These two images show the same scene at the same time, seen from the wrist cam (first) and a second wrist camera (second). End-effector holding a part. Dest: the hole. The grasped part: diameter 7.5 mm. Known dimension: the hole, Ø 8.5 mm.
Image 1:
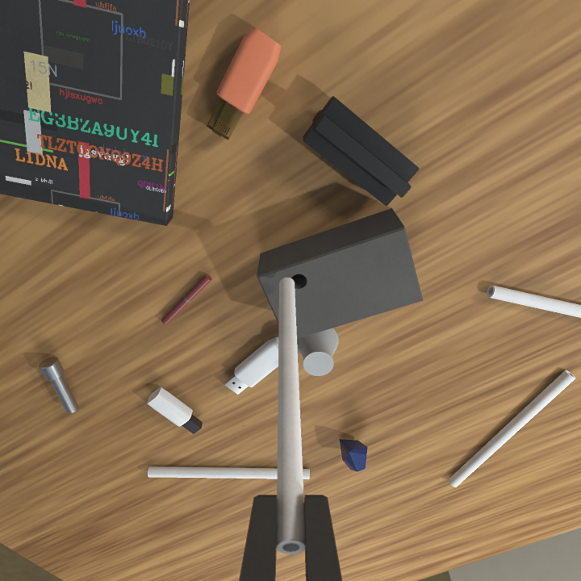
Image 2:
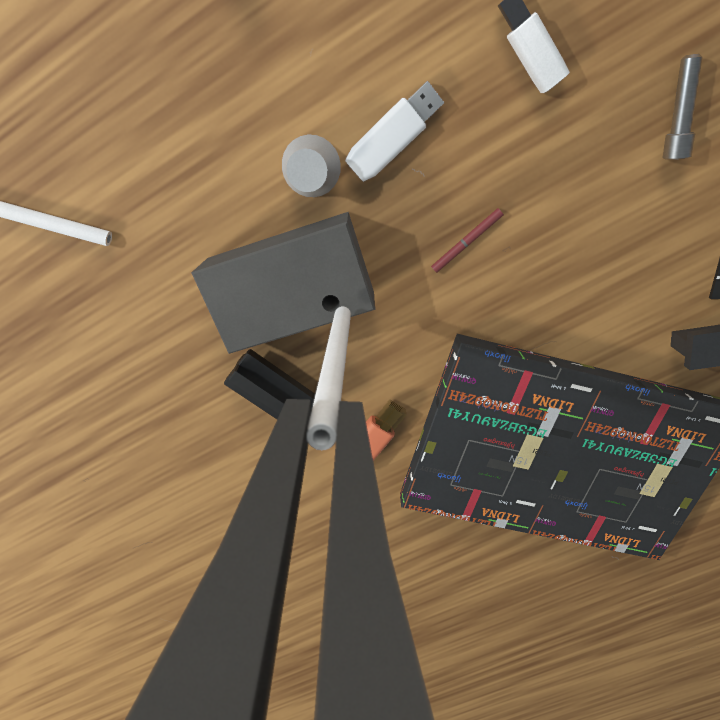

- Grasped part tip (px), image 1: (286, 283)
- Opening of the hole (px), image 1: (298, 281)
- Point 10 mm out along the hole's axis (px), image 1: (299, 290)
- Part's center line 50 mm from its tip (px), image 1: (287, 352)
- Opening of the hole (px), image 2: (330, 303)
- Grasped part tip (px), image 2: (342, 314)
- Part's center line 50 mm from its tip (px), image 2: (337, 347)
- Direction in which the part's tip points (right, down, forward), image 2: [0.01, -0.33, 0.94]
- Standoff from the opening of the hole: 7.6 mm
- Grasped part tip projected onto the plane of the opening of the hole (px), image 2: (343, 309)
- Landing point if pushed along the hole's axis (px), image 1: (287, 276)

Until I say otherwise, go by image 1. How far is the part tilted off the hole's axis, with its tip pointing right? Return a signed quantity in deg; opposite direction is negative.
-1

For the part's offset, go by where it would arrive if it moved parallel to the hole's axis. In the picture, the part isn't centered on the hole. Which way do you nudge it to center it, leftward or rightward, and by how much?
Rightward, 6.0 mm

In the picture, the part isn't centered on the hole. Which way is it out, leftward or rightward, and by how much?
Leftward, 6.0 mm

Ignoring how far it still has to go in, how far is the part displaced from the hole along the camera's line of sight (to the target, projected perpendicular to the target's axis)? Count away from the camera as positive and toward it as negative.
-2.7 mm

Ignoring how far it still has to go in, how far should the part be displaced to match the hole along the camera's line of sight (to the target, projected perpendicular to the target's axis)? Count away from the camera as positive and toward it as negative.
+2.7 mm

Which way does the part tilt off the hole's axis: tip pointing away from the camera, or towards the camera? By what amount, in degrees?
Towards, 5°

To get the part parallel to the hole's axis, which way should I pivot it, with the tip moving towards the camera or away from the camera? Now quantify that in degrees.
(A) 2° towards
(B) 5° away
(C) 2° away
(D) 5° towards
B

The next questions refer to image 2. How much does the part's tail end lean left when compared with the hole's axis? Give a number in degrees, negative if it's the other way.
+1
